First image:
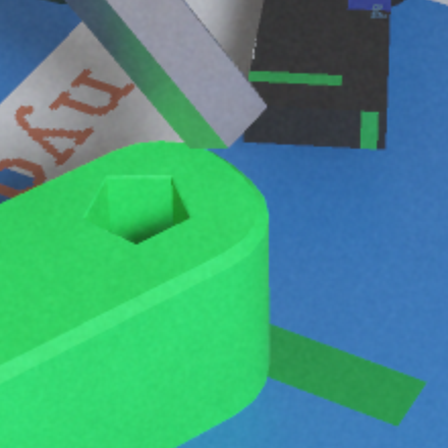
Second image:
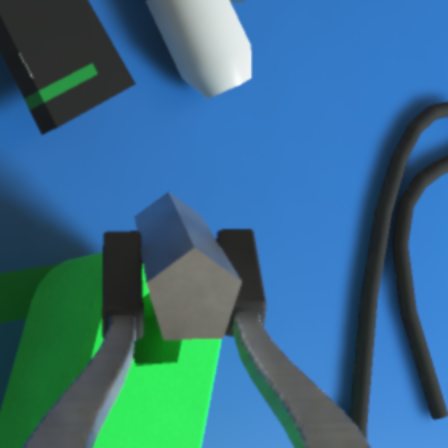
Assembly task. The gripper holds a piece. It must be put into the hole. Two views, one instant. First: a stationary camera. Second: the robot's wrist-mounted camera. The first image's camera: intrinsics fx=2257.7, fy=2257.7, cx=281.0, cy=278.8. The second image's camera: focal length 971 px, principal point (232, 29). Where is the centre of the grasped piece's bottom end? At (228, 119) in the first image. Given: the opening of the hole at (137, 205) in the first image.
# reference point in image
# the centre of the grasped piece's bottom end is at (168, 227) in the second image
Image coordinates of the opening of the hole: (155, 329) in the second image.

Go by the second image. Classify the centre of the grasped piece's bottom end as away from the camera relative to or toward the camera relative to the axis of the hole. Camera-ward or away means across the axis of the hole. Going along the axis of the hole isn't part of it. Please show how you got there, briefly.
The second image: leading end at (168, 227), hole at (155, 329)
The first image: leading end at (228, 119), hole at (137, 205)
Let g be the gap along the axis, d the offset away from the second image's camera, and s the offset downward in the second image
s ≈ -18.1 mm
In the second image it looks 3.7 mm out along the axis: 0.52 g + 0.85 d + 0.08 s = 3.7
In the first image it looks 11.2 mm out along the axis: 0.75 g - 0.36 d - 0.55 s = 11.2
Solving: g = 3.5 mm, d = 3.9 mm
Answer: Away
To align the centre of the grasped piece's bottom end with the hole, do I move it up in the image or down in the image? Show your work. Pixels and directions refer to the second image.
Leading end at (168, 227), hole at (155, 329)
Gap along the axis ≈ 3.5 mm
Pushed straight in, it lands at (158, 229)
Its miss has a component of 98.0 px up in the image
Scale that way ≈ 5.42 px/mm
Offset = 98.0 / 5.42 = 18.1 mm
Answer: Down
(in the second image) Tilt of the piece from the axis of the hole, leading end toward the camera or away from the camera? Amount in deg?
Away, 31 degrees
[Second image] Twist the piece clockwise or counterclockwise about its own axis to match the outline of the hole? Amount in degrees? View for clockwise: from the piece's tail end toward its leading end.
Clockwise, 2 degrees
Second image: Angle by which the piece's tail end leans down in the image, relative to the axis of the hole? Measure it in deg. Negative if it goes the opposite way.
13
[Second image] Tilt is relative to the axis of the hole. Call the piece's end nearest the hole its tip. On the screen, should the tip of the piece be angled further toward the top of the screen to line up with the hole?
No
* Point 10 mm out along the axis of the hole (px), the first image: (134, 148)
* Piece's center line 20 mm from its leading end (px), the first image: (144, 17)
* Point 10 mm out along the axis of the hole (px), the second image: (184, 326)
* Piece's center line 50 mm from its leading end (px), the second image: (190, 287)
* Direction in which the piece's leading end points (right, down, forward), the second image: [-0.13, 0.03, 0.99]
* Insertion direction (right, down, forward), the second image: [-0.58, 0.29, 0.76]
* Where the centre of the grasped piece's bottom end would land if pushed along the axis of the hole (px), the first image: (228, 138)
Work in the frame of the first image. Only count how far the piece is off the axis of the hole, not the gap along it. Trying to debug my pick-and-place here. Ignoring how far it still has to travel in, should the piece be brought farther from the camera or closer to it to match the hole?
Closer
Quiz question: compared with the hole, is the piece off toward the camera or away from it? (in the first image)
Away from it
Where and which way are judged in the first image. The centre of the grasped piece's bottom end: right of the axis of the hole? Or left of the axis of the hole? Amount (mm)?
Right, 12.7 mm
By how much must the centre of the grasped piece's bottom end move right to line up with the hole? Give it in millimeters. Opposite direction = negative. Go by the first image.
-12.7
